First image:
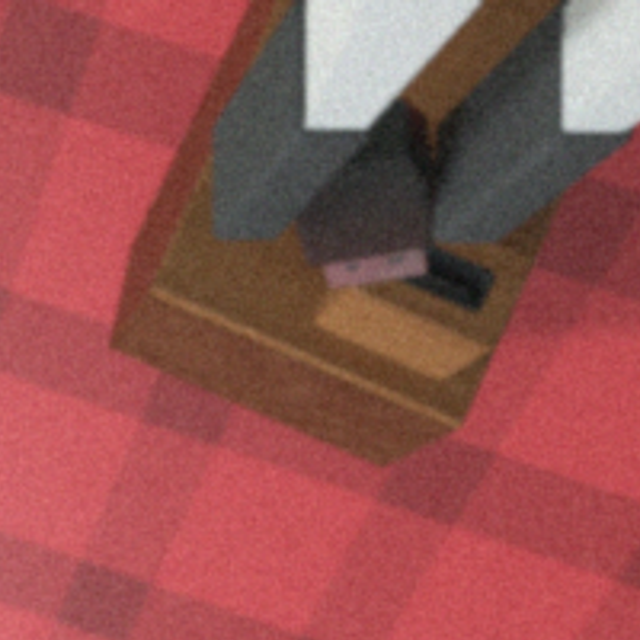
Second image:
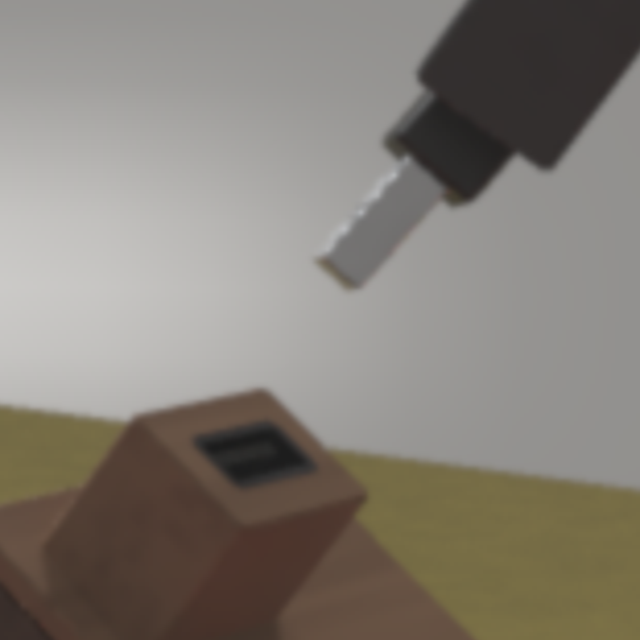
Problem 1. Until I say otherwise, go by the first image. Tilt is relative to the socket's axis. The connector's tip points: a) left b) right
b
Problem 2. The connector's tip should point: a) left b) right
a
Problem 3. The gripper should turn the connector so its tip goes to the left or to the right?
So the tip goes to the left.
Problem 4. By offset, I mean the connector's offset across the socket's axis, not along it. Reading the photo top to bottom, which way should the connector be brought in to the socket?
Toward the top
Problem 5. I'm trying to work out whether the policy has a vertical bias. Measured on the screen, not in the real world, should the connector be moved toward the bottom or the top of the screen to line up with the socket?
Top
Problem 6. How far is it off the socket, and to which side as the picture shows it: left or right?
14 mm to the left
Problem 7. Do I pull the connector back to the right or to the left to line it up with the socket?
right
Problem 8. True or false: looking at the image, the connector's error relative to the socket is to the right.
False
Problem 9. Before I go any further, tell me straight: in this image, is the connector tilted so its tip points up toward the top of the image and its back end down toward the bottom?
No
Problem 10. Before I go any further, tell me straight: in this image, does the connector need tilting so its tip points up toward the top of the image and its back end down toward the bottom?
Yes
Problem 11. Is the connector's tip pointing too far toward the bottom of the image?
Yes
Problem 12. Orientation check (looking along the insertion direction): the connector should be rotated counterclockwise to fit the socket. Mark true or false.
False
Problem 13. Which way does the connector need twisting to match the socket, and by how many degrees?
Clockwise, 23°
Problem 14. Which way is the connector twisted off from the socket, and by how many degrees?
Counterclockwise, 23°
